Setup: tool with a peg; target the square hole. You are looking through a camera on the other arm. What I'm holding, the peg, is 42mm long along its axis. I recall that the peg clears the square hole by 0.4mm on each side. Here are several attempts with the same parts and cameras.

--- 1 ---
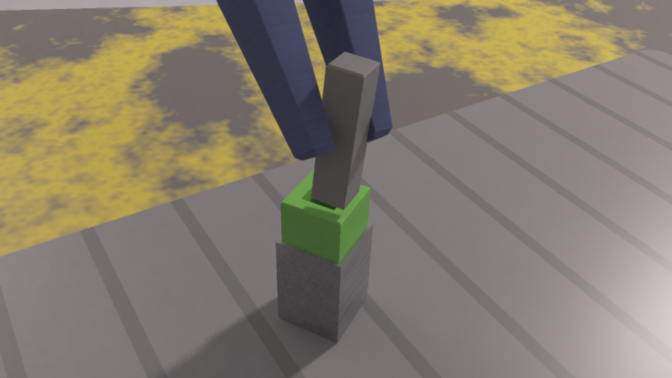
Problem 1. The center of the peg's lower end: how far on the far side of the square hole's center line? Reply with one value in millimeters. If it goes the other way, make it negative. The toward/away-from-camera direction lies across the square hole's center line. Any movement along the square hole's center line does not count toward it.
-7.6

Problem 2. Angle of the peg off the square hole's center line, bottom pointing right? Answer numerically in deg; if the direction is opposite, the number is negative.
-5

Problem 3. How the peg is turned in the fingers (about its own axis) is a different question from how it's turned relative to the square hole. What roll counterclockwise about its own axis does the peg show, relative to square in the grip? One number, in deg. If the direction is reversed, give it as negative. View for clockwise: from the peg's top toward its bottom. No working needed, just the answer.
30

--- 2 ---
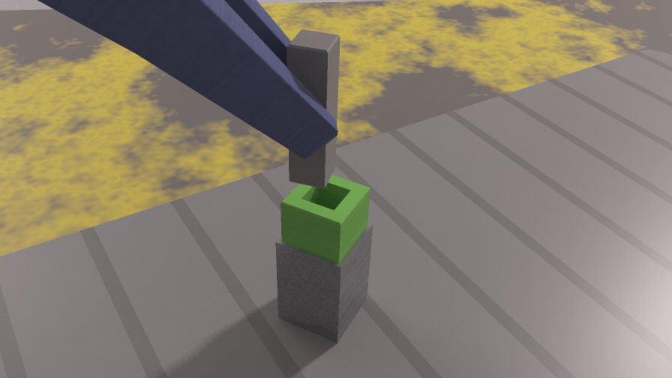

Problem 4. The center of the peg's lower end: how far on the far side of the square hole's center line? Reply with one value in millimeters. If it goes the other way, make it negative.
-5.7

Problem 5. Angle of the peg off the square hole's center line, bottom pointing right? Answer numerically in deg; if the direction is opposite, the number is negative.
0

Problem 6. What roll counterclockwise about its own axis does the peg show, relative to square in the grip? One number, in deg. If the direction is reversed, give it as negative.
-24

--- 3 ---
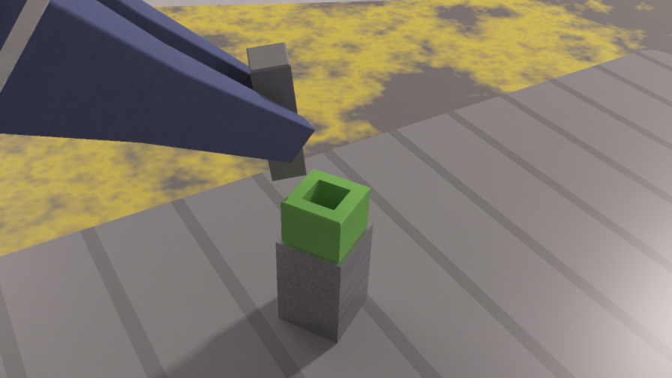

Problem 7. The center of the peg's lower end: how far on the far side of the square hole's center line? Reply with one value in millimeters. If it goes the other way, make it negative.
6.9

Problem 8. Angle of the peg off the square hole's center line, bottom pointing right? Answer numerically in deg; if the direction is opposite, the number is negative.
6

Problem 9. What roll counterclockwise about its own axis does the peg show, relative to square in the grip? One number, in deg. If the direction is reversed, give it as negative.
-20

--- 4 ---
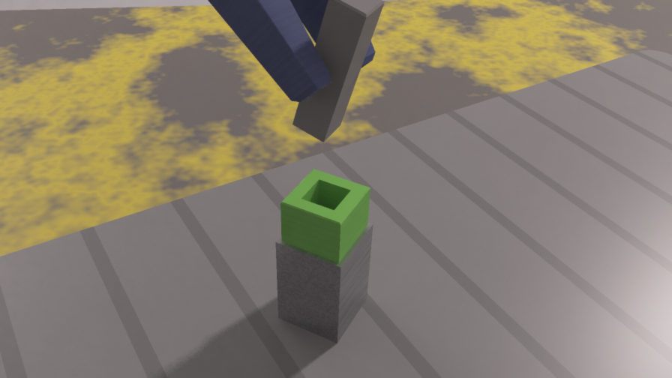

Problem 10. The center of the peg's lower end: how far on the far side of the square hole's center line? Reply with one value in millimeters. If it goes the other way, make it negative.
4.2

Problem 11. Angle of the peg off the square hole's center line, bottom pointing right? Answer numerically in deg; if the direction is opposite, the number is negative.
-13

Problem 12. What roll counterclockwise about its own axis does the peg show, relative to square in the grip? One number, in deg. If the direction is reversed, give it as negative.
13

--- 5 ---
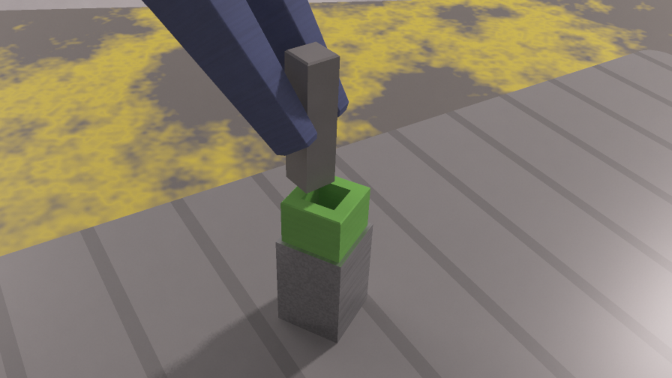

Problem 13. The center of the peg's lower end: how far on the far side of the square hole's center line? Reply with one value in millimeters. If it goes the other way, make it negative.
1.9

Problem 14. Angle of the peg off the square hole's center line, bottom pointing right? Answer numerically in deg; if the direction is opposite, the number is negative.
0

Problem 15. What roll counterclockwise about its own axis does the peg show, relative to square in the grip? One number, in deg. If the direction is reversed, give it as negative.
-24

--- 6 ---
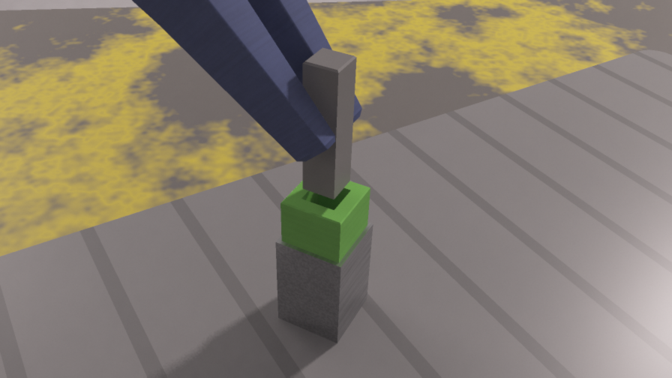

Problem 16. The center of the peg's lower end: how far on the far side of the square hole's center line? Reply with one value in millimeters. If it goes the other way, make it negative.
0.0

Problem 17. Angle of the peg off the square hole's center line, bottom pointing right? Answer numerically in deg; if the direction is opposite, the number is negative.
0

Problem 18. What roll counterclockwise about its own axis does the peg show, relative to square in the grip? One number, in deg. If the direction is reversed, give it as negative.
0
